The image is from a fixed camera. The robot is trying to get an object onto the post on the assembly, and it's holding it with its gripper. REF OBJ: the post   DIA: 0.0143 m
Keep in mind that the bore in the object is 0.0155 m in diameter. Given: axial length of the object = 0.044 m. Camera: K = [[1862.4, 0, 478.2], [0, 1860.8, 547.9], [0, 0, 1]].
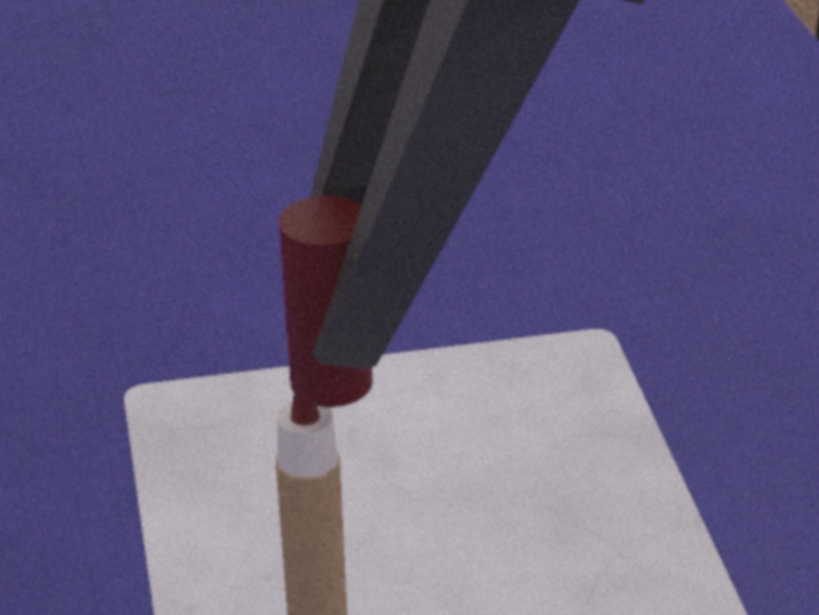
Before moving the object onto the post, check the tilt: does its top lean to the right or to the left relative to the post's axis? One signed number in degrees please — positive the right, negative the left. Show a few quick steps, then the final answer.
Bottom at [331, 382]
30 mm back along its center line: [326, 273]
If it were straight, that would be at [326, 273]
The difference has a component of 0.0 px to the right
At about 4.59 px/mm, that's 0.0 / 4.59 = 0.0 mm
Its top leans asin(0.0 / 30) = 0° that way
Final answer: 0

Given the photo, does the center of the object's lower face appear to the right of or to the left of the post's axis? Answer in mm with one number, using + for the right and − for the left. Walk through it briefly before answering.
Bottom at [331, 382], post at [303, 388]
Gap along the axis ≈ 0.2 mm
Pushed straight on, it lands at [331, 383]
Its miss has a component of 28.6 px to the right
Scale that way ≈ 4.38 px/mm
Offset = 28.6 / 4.38 = 6.5 mm
Final answer: 6.5

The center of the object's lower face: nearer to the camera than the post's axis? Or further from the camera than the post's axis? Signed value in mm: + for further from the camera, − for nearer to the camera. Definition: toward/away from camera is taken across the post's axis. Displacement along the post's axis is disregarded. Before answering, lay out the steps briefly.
Bottom at [331, 382], post at [303, 388]
Gap along the axis ≈ 0.2 mm
Pushed straight on, it lands at [331, 383]
Its miss has a component of 3.2 px further from the camera
Scale that way ≈ 2.66 px/mm
Offset = 3.2 / 2.66 = 1.2 mm
Final answer: 1.2
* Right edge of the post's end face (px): [312, 387]
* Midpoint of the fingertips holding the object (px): [328, 335]
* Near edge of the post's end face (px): [303, 393]
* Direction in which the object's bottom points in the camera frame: [-0.01, 0.74, 0.67]
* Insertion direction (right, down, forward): [-0.01, 0.74, 0.67]
